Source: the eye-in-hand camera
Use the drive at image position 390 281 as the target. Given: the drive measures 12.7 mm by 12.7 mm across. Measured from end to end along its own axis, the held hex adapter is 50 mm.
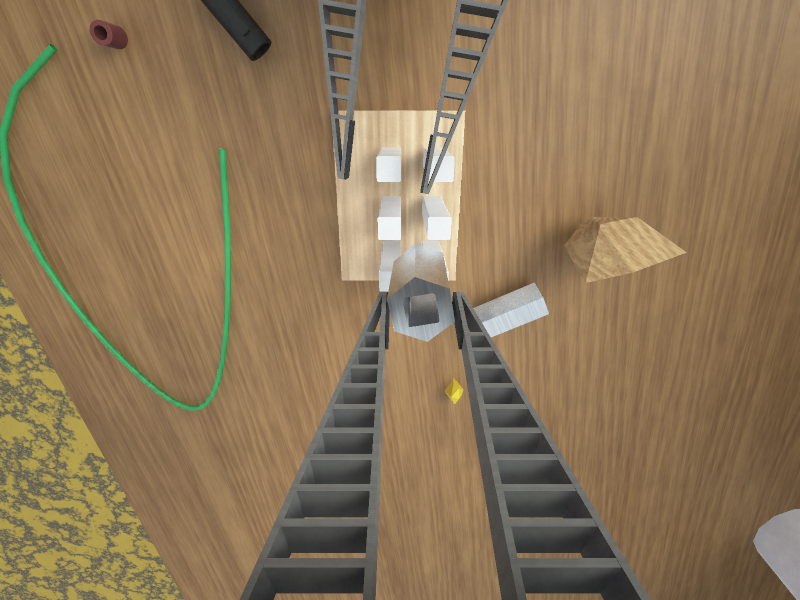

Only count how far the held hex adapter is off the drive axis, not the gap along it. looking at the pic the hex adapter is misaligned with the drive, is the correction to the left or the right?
to the left
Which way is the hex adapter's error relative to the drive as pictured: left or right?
Right
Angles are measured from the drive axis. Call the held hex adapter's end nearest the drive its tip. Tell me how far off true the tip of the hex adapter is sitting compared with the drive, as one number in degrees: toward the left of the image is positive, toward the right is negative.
-2°
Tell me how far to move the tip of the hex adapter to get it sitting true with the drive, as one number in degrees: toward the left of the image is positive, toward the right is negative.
2°
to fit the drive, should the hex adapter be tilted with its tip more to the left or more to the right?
left
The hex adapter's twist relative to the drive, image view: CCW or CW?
CCW
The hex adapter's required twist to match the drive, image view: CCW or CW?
CW
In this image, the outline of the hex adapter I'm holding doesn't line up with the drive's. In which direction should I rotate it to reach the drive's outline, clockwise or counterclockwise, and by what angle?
Clockwise, 11°.
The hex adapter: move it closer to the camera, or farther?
Farther
